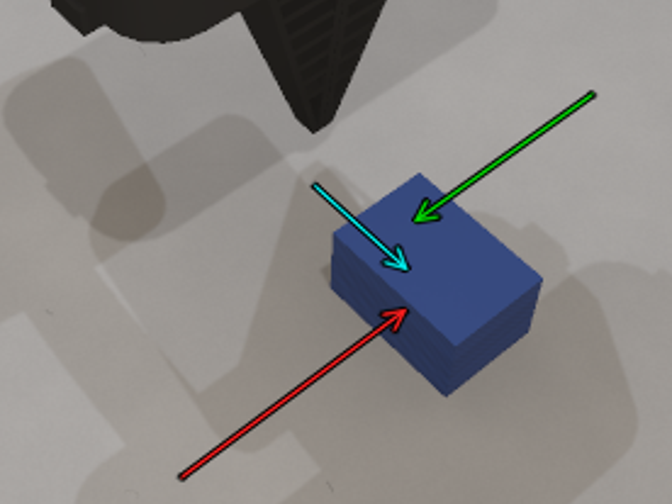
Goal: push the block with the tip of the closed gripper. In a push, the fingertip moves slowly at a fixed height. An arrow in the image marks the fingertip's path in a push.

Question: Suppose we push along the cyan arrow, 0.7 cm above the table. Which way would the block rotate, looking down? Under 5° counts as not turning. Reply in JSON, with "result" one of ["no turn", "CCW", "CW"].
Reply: {"result": "no turn"}
